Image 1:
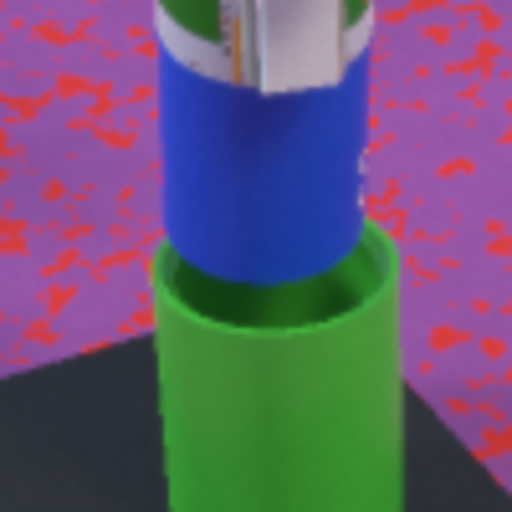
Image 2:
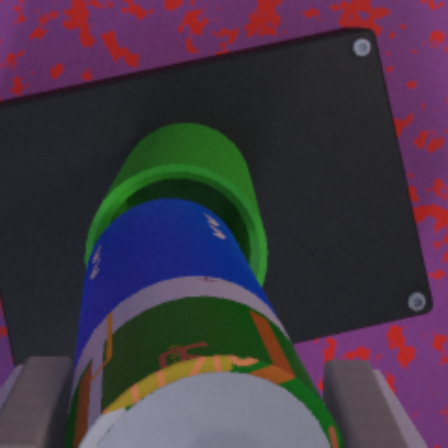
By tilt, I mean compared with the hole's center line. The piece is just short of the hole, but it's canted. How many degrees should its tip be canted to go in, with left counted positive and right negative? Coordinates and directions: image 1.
-3°
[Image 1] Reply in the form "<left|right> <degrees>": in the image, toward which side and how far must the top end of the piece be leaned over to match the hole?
left 3
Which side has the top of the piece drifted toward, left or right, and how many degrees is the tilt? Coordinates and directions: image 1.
Right, 3°
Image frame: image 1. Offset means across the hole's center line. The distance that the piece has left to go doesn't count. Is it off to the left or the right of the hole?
left
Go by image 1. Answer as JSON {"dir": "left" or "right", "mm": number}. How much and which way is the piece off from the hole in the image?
{"dir": "left", "mm": 1.6}
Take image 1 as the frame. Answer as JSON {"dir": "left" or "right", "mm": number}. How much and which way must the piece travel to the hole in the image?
{"dir": "right", "mm": 1.6}
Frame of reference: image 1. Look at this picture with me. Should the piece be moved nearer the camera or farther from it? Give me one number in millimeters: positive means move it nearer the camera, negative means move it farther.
+1.7 mm
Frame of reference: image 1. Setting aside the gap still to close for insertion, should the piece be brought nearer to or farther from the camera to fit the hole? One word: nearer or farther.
nearer
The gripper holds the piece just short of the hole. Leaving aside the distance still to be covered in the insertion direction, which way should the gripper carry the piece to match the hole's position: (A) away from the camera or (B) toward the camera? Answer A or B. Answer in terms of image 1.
B
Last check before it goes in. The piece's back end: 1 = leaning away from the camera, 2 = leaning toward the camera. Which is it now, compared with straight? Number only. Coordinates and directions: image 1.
2
